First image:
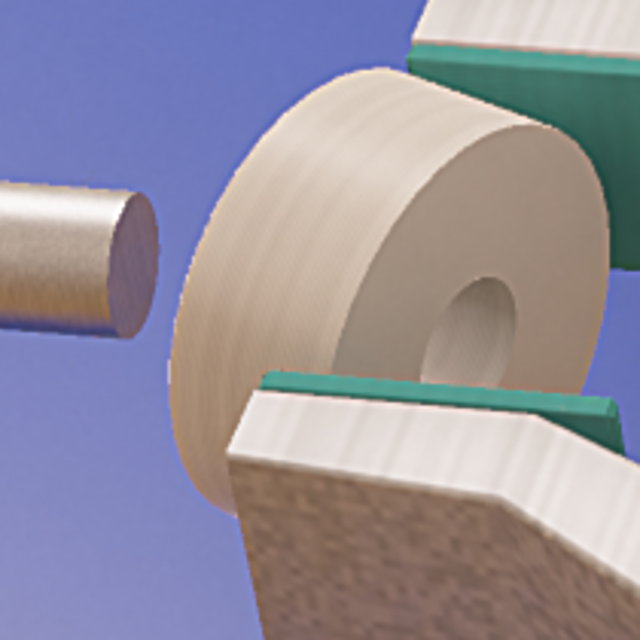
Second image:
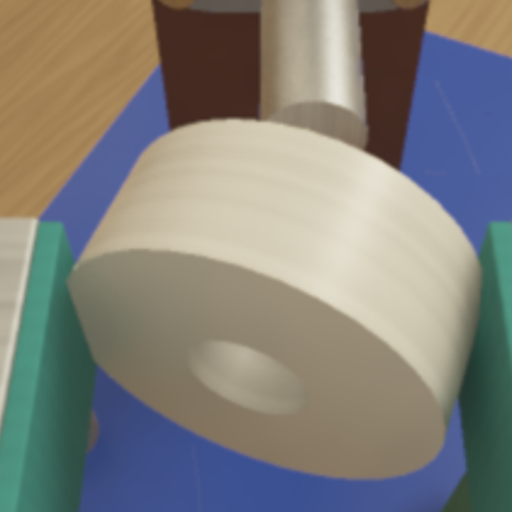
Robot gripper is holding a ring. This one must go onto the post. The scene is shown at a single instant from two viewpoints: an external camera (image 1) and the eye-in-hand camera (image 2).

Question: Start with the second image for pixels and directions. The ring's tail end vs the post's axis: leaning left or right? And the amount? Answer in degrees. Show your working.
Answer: Leading end at (301, 255)
10 mm back along its center line: (259, 349)
If it were straight, that would be at (303, 356)
The difference has a component of 43.2 px left
At about 12.29 px/mm, that's 43.2 / 12.29 = 3.5 mm
Its tail end leans asin(3.5 / 10) = 20° that way, so its leading end points right
Answer: Left, 20°
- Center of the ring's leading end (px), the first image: (317, 293)
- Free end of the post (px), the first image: (133, 266)
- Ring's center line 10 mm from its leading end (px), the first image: (434, 338)
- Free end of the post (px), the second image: (313, 139)
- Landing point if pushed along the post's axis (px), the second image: (299, 139)
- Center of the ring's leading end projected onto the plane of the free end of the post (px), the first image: (127, 278)
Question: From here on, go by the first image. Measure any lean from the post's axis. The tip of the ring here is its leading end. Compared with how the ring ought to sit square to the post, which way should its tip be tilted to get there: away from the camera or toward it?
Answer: Toward it
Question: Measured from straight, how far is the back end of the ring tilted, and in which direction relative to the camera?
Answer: 15°, toward the camera
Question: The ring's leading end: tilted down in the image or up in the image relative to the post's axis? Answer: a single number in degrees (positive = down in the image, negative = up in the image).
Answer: -14
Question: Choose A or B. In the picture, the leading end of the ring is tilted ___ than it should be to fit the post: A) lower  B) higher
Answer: B
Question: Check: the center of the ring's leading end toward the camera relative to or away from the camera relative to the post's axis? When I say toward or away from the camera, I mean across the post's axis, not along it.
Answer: Toward
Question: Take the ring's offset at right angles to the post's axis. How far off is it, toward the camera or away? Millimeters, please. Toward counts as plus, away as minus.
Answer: +1.1 mm
